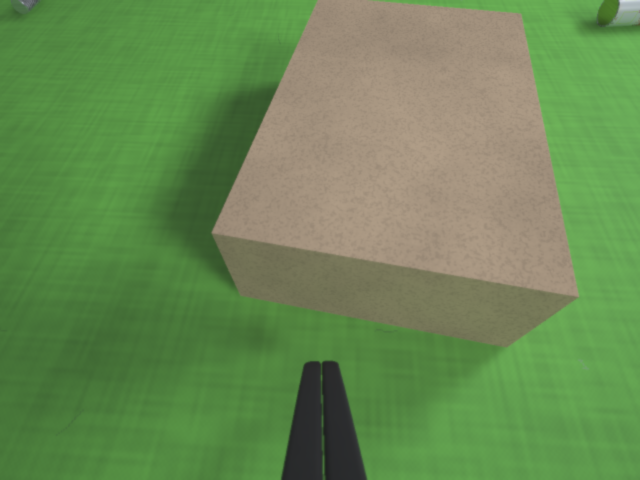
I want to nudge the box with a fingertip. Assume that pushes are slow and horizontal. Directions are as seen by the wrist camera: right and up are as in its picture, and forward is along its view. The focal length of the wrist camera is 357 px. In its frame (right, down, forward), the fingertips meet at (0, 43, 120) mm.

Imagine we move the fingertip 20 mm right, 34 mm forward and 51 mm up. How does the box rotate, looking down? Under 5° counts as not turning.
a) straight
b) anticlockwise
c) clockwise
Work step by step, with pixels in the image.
The push goes from (321, 367) to (368, 220).
In the image, it goes mostly up.
The center of mass is at (395, 139). Projected to the push's height, it's at (394, 144).
The push's line passes through the center of mass.
Pushing up, through the center of mass, slides it with almost no turn.
Answer: a

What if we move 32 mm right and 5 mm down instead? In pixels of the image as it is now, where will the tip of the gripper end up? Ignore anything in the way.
(417, 382)

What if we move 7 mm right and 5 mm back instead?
(343, 372)

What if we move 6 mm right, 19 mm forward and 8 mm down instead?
(335, 369)
